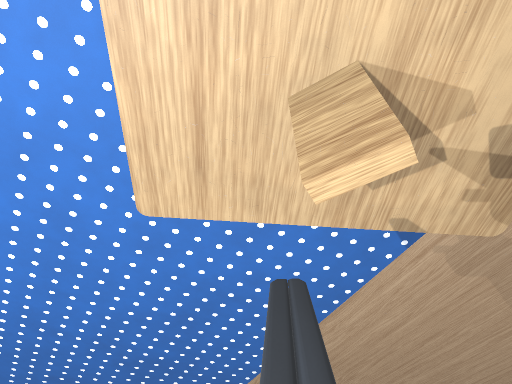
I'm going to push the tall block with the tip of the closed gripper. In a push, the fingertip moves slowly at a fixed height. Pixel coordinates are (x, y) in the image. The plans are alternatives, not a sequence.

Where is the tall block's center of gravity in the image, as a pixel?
(339, 123)

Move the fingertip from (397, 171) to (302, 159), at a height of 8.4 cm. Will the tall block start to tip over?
Yes

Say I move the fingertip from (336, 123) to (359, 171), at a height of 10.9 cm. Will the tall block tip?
Yes.
